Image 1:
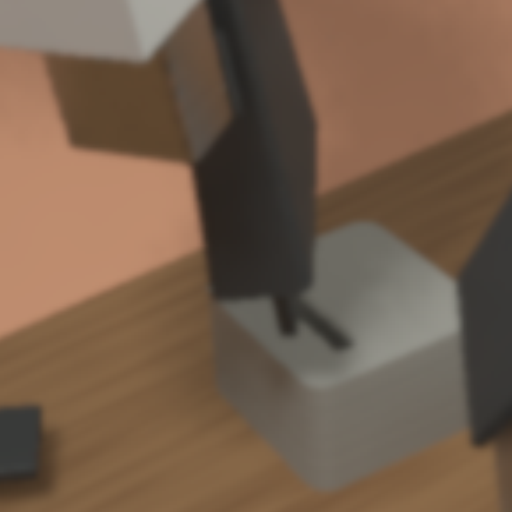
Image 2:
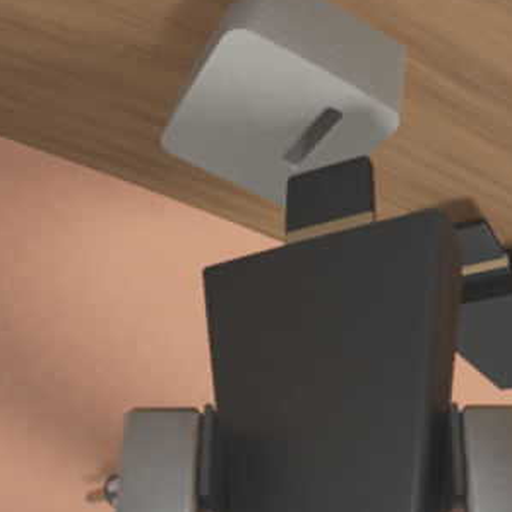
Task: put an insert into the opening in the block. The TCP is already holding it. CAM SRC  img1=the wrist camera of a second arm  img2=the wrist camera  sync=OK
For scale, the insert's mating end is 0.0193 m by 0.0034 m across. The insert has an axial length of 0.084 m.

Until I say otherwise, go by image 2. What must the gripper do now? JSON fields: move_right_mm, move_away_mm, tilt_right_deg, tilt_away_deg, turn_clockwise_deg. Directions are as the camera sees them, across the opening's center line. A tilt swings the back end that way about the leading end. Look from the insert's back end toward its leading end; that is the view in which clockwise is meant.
{"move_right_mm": -5.1, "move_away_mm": -2.2, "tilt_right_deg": -8, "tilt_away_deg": -3, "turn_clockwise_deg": -35}
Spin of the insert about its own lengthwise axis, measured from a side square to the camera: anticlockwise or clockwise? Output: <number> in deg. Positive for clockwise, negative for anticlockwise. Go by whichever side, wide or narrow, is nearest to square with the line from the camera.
-23
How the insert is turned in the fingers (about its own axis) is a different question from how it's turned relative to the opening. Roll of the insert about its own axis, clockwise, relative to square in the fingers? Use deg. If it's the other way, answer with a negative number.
-23
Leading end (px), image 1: (291, 304)
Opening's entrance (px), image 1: (316, 320)
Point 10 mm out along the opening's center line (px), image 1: (314, 277)
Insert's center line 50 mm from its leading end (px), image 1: (239, 83)
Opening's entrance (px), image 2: (311, 139)
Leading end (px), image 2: (329, 170)
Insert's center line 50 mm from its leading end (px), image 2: (331, 382)
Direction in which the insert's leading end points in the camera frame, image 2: [-0.01, -0.93, 0.37]
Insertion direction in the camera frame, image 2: [0.12, -0.89, 0.44]
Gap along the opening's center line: 6.2 mm
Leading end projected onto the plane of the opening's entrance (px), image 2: (333, 150)
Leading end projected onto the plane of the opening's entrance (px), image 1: (292, 330)
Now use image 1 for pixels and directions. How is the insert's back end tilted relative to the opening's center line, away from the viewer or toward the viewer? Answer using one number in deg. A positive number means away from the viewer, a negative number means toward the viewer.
-5
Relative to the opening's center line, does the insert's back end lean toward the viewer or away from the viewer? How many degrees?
Toward, 5°
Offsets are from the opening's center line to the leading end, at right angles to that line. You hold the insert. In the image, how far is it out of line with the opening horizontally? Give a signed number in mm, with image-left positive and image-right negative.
+4.7 mm
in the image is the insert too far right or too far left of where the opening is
too far left
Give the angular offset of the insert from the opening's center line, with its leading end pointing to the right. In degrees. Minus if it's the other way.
7
